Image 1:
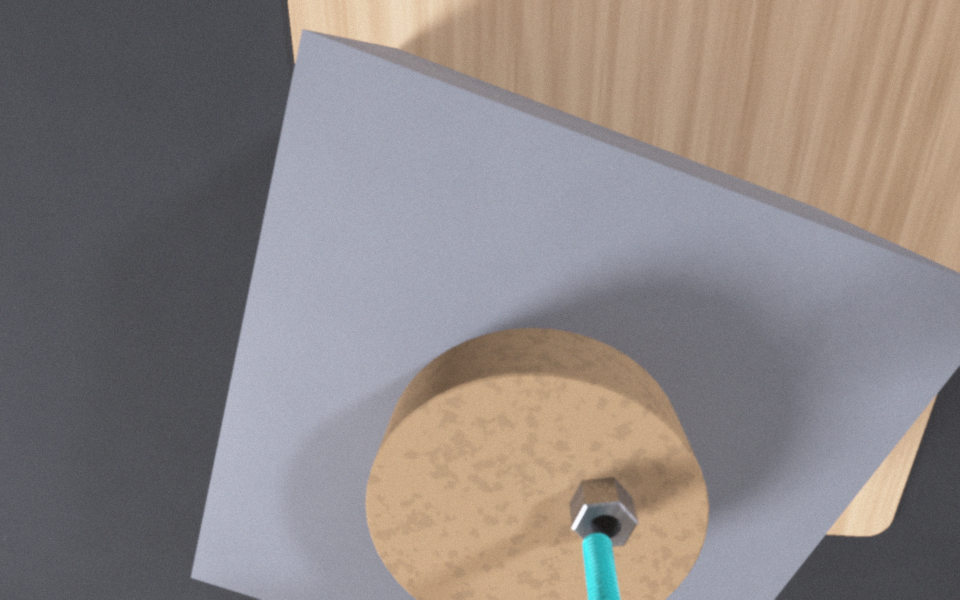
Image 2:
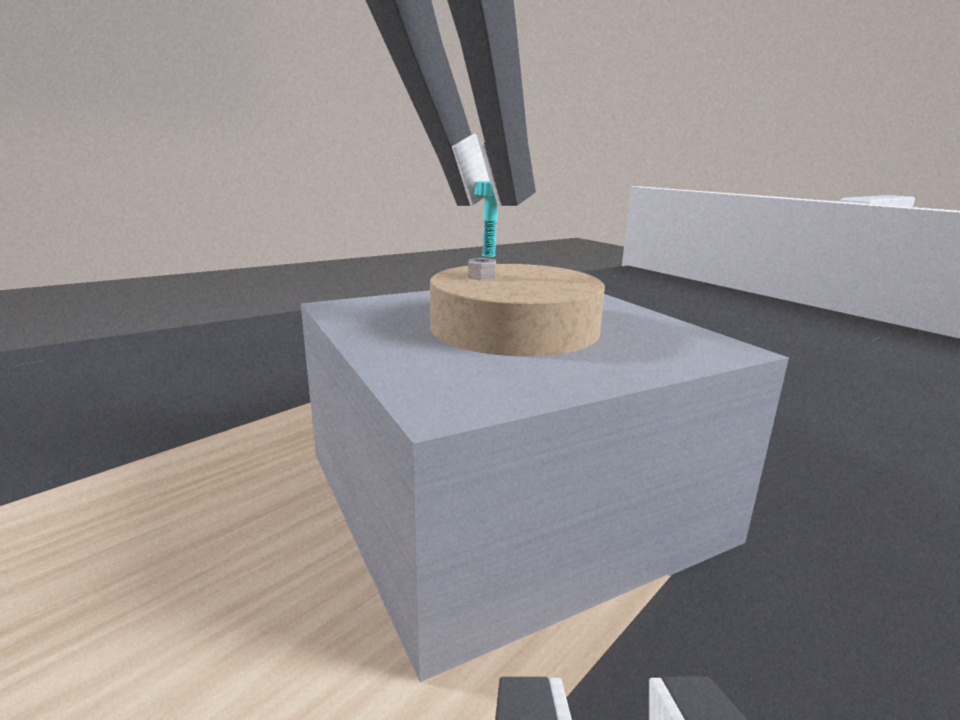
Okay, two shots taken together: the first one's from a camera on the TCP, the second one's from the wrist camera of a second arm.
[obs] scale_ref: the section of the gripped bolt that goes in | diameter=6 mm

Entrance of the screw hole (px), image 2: (481, 260)
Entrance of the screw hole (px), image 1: (605, 526)
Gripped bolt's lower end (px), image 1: (596, 543)

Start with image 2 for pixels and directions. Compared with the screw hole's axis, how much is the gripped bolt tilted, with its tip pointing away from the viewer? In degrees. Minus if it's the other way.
0.6
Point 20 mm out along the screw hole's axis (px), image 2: (482, 214)
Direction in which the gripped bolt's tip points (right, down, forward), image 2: [-0.04, 0.93, 0.37]

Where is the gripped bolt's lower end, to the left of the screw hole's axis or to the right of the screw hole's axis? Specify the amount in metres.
0.003 m right

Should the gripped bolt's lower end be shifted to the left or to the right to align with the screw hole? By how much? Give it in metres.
0.003 m left
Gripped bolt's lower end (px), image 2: (488, 255)
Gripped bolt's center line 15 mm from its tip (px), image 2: (490, 220)
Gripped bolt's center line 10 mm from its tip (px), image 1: (602, 585)
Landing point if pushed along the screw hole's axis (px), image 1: (595, 535)

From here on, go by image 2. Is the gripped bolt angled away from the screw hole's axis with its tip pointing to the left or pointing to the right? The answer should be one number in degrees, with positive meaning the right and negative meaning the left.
-1.1
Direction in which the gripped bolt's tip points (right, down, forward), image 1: [0.09, -0.38, 0.92]
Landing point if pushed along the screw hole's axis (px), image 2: (488, 260)
